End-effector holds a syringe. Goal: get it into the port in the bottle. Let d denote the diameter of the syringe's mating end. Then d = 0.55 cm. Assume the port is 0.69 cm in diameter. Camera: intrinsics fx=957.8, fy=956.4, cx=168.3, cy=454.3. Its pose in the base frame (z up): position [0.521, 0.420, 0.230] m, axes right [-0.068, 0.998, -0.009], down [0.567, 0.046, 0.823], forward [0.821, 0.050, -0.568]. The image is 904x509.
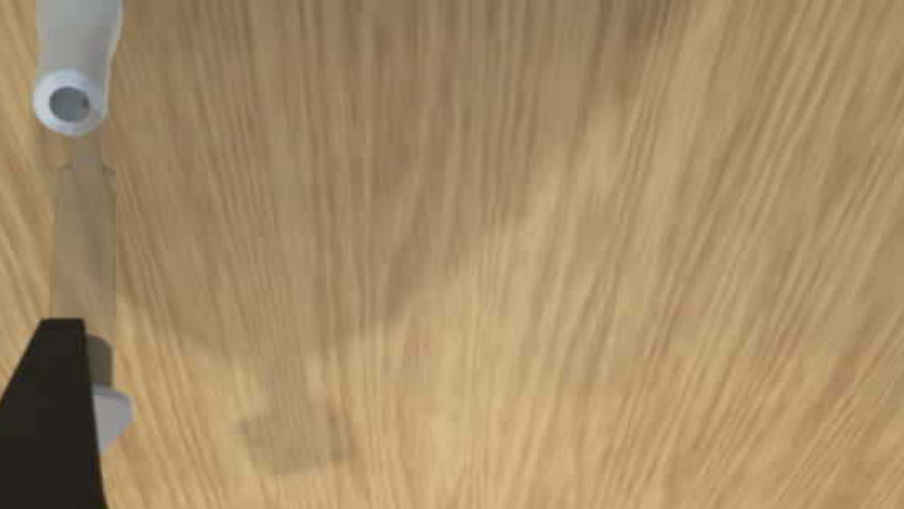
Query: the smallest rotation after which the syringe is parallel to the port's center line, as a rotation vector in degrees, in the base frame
[2, -7, 0]

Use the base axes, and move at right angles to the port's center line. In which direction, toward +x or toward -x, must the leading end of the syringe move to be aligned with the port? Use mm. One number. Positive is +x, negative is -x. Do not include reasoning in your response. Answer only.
-0.4

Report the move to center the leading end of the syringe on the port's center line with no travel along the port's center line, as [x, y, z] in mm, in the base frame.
[-0.4, -3.2, 0.0]

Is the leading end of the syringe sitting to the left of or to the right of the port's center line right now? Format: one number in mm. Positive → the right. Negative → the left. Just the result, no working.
3.2

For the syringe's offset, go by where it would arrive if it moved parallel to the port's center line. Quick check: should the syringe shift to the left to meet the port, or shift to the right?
It should shift to the left.

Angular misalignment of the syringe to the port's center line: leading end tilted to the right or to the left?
Left

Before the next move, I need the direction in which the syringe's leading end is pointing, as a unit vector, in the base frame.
[-0.12, -0.04, -0.99]

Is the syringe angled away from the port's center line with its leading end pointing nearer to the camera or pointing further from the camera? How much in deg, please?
Nearer, 6.7°
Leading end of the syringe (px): [88, 117]
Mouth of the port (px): [69, 105]
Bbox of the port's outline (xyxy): [48, 86, 90, 122]
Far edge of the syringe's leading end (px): [86, 127]
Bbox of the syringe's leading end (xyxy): [74, 107, 101, 127]
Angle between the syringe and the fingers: 16.6°
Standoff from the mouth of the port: 2.4 mm
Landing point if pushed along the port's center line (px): [88, 108]
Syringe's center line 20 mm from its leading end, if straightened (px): [80, 199]
